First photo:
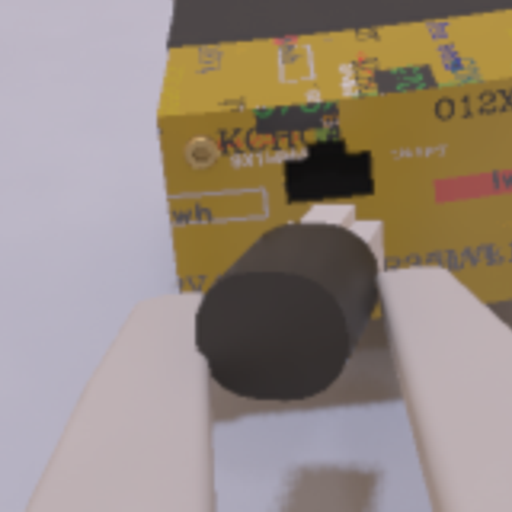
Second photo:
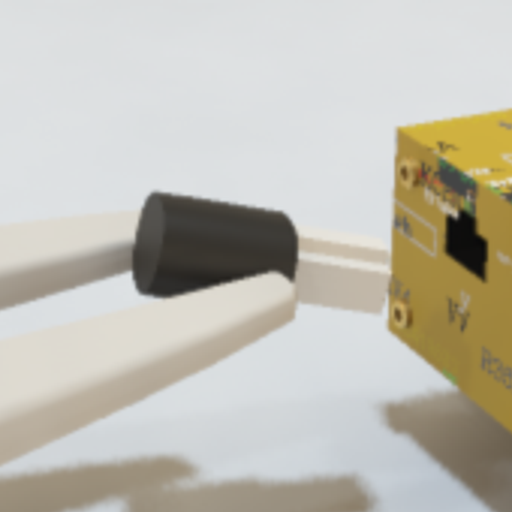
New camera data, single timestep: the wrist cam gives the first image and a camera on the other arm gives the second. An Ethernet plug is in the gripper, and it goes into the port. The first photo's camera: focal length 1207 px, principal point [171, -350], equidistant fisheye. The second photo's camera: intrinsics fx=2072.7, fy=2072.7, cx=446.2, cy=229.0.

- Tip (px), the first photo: [337, 245]
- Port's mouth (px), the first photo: [328, 177]
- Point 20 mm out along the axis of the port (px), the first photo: [338, 247]
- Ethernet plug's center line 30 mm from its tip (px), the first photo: [281, 321]
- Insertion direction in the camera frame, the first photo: [0.06, -0.02, 1.00]
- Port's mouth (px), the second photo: [466, 247]
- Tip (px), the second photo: [376, 278]
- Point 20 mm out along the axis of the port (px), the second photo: [349, 270]
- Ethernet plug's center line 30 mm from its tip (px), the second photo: [181, 248]
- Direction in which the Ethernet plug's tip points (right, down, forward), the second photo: [0.91, 0.15, 0.38]
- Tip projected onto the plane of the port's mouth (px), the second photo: [465, 260]
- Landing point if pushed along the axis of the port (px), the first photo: [329, 192]
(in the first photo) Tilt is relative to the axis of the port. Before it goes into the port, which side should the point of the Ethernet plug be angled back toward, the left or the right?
It should be angled back toward the left.
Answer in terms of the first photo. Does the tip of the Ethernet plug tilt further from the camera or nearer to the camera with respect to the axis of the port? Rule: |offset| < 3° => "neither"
Further
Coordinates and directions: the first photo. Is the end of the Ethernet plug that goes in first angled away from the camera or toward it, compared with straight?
away
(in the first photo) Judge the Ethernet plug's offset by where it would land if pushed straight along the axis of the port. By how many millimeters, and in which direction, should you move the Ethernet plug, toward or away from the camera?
2 mm toward the camera
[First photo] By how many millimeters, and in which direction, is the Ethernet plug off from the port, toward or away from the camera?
2 mm away from the camera
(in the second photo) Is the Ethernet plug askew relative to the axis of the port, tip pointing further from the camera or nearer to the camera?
Nearer
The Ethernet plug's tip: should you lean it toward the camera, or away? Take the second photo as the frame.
away
